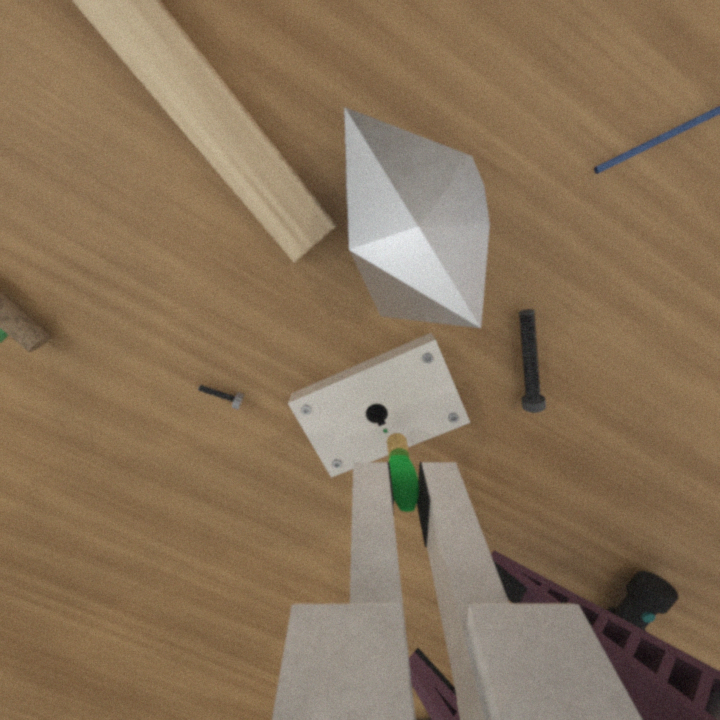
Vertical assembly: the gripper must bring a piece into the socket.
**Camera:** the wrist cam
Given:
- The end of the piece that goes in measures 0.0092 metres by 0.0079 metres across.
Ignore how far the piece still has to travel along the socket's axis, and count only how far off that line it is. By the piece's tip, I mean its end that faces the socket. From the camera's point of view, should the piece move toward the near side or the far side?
Toward the near side.
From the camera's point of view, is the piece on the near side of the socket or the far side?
The far side.
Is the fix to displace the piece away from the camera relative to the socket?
No
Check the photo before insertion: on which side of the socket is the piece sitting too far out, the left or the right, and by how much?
The right, 7 mm
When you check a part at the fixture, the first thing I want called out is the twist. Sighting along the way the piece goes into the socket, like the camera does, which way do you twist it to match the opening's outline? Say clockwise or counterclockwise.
counterclockwise
